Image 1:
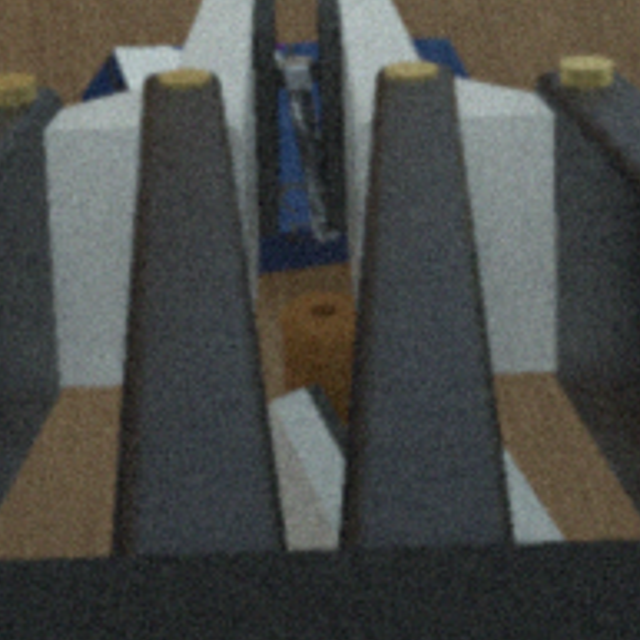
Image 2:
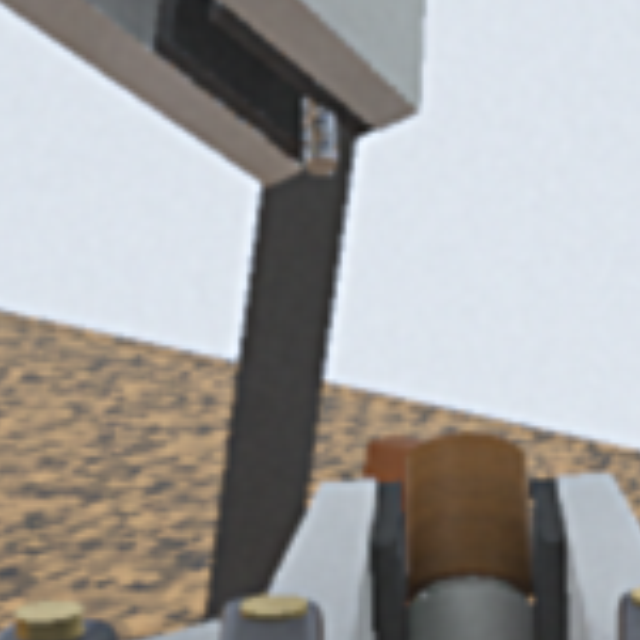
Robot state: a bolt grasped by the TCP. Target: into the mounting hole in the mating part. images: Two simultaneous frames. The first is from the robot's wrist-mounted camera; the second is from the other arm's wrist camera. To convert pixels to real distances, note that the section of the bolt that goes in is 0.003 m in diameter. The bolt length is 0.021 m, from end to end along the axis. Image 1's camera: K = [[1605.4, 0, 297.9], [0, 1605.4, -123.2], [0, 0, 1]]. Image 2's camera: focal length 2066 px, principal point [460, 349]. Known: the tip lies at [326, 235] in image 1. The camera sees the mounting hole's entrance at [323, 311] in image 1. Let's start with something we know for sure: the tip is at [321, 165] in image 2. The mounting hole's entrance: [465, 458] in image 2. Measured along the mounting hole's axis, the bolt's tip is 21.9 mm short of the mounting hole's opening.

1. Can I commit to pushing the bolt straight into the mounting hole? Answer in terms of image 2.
Not yet. Tilt the bolt's rear end 3° right and 10° towards the camera, pivoting on its tip. Shift the bolt 13 mm right and 17 mm away from the camera. Then push it straight in.
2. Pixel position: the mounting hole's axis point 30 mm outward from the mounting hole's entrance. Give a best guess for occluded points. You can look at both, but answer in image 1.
[318, 100]
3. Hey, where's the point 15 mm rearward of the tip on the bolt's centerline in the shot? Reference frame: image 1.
[303, 112]
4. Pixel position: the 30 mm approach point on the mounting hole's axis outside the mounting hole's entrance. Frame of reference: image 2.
[458, 194]
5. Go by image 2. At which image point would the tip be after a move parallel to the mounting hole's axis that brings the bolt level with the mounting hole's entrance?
[319, 372]
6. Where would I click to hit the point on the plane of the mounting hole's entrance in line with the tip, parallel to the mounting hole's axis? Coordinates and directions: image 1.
[331, 402]
